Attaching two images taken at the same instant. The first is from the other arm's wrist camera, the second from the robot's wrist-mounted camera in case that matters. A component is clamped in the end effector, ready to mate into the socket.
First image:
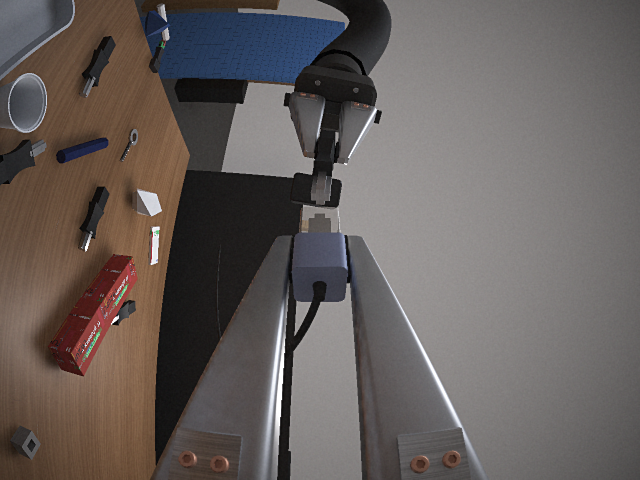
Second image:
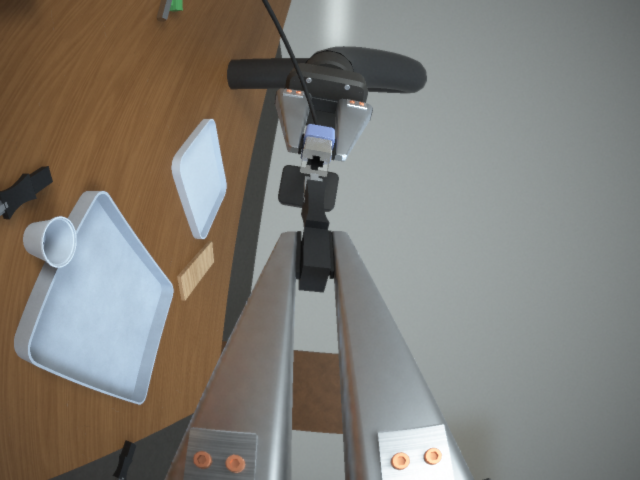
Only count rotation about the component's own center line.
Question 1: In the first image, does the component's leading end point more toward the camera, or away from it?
Toward
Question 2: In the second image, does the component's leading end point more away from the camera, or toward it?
Away
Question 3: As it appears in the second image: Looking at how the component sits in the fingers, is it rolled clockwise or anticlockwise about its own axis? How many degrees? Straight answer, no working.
10° clockwise
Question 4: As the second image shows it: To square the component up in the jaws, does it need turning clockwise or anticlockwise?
Anticlockwise
